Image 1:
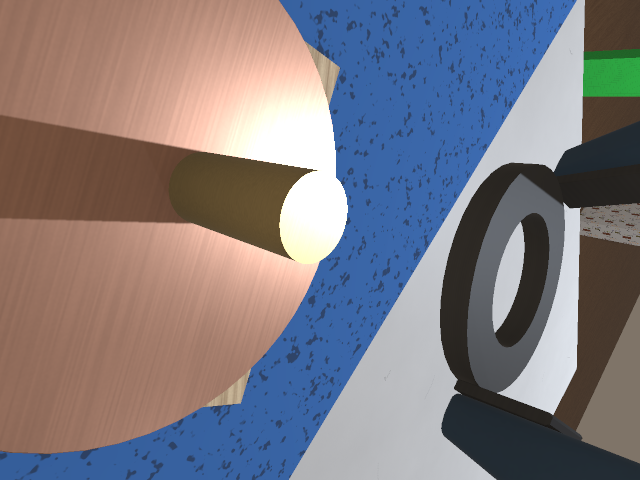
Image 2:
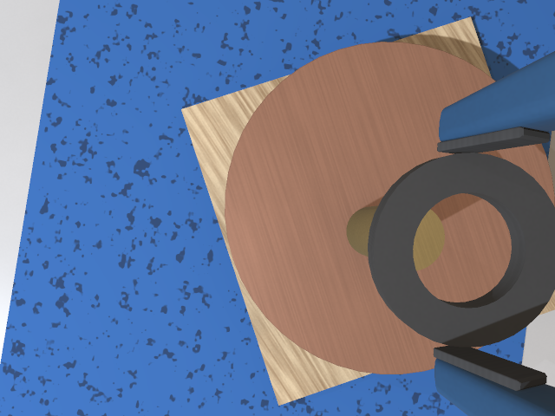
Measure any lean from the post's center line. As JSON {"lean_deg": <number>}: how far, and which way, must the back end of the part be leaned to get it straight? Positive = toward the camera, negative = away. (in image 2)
{"lean_deg": 2}
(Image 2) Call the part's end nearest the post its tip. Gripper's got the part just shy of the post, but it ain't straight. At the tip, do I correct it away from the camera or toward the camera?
Away
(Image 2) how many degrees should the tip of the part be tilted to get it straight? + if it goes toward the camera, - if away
-2°
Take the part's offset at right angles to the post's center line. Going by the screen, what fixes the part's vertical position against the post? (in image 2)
Bring it higher
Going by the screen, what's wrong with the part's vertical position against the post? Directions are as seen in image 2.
It's low
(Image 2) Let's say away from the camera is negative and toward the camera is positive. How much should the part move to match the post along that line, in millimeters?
-4.5 mm
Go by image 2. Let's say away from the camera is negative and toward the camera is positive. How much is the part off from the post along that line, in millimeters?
+4.5 mm
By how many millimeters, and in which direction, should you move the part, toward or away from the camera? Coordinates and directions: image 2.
4.5 mm away from the camera
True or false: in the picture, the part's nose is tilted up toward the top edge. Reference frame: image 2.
True
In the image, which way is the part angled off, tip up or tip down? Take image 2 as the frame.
Tip up
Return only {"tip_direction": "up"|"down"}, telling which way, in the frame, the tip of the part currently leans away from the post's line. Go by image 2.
{"tip_direction": "up"}
